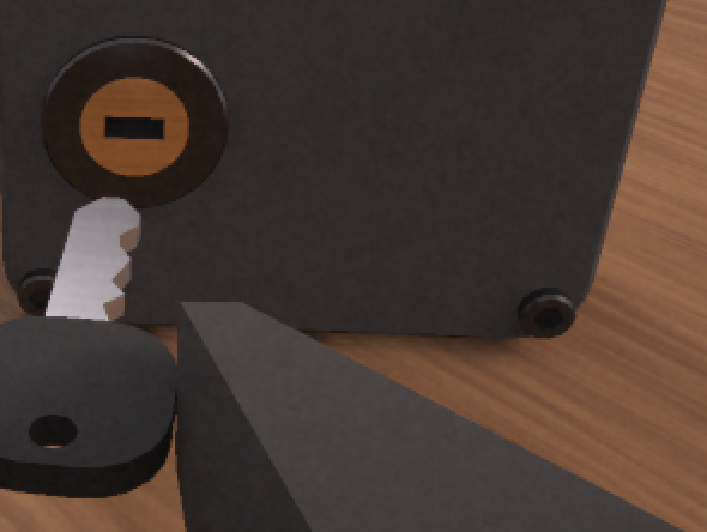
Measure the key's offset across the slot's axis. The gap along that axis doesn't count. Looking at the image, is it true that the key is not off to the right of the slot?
Yes
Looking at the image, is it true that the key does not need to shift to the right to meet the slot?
No
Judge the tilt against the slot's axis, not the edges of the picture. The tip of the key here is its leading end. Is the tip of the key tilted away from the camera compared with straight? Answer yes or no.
no
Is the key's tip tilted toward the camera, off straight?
Yes.
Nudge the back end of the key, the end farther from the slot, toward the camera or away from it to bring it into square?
Toward the camera
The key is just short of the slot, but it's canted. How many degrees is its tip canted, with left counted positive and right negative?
-5.1°
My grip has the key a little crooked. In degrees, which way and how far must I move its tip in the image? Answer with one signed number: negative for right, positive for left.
5.1°
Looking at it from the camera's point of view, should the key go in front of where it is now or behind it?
behind
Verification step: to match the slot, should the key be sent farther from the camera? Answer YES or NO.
YES
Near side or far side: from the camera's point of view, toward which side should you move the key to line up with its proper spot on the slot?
Far side
